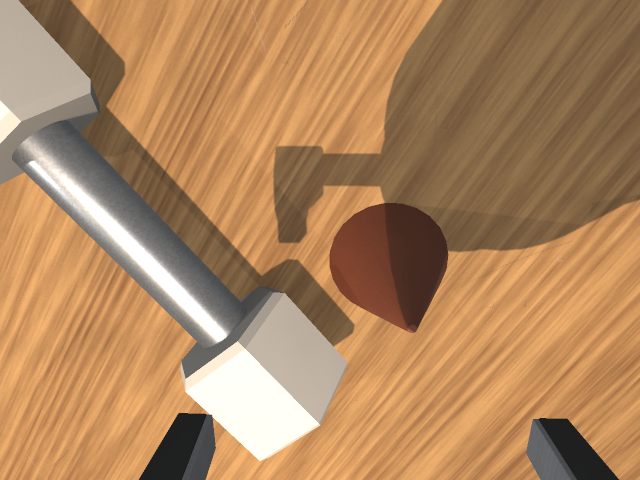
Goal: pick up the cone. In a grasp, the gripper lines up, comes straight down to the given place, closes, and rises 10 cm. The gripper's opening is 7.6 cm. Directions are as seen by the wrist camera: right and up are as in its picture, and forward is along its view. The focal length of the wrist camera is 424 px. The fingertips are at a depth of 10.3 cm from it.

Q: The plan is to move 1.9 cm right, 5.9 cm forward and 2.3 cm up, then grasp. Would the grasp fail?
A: No.

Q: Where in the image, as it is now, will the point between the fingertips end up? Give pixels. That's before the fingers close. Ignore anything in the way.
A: (400, 303)

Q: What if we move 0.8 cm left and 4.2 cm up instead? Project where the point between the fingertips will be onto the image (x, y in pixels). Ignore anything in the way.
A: (336, 259)

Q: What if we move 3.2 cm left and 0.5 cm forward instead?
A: (241, 424)

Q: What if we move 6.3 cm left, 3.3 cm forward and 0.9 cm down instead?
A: (162, 413)

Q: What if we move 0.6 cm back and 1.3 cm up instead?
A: (373, 389)
